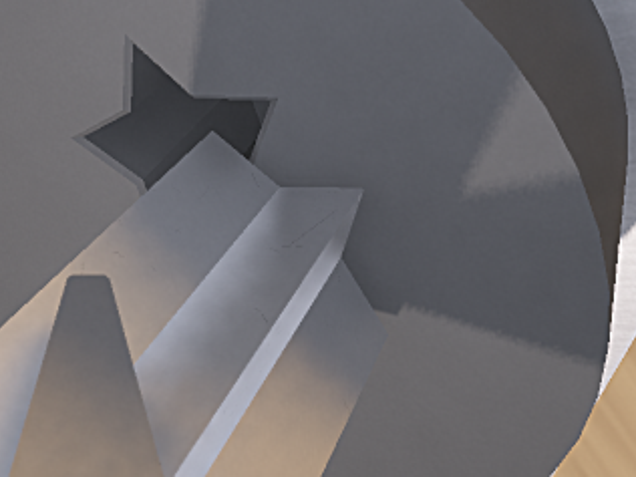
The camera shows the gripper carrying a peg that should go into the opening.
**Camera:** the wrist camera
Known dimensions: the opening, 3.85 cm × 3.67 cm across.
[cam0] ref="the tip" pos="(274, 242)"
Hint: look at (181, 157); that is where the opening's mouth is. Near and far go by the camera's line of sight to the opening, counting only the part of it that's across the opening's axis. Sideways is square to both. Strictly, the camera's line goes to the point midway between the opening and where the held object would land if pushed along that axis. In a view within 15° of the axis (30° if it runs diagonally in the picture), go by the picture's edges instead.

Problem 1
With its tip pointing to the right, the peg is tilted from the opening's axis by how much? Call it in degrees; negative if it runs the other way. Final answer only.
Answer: 2.5
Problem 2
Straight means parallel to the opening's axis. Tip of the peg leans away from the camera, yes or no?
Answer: Yes
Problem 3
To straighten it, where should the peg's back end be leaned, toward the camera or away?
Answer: It should be leaned away from the camera.
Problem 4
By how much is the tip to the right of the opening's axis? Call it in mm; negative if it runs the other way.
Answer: 19.1
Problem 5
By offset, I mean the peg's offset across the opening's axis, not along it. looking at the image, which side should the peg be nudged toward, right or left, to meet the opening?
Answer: left
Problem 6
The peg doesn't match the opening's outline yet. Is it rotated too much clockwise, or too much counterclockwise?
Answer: It's rotated too much counterclockwise.
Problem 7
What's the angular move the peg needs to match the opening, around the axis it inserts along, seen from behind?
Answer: 5.5 degrees clockwise
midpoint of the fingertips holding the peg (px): (87, 412)
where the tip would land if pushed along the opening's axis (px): (276, 238)
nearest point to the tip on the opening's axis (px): (178, 160)
